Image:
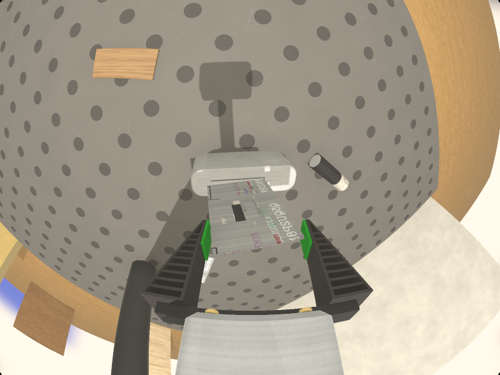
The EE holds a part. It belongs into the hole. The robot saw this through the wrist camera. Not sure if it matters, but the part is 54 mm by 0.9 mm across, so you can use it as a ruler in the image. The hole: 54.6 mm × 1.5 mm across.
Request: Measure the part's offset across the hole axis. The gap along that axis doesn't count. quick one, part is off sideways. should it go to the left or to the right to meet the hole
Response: to the right

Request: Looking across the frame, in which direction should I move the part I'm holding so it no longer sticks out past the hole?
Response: To the right.

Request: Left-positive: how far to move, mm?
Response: -2.6 mm

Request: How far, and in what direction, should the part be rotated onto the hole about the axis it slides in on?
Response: 2 degrees clockwise

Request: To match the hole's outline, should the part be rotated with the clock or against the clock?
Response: with

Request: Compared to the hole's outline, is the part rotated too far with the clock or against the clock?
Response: against

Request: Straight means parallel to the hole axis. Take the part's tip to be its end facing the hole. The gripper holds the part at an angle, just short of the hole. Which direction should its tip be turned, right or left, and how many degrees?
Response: Right, 3 degrees

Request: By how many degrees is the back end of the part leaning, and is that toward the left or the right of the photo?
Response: 3°, toward the right.

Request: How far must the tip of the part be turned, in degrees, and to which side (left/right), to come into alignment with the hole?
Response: 3 degrees, right

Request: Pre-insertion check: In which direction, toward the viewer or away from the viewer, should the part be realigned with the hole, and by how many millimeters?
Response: Away from the viewer, 4.6 mm

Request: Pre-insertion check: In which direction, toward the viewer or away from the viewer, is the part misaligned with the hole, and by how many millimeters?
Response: Toward the viewer, 4.6 mm

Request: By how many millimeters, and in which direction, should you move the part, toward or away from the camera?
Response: 4.6 mm away from the camera

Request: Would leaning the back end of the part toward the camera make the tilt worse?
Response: Yes

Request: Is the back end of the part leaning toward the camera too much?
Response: Yes

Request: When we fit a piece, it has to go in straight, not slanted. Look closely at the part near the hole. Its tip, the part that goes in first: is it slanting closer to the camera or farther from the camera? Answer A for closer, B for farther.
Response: B
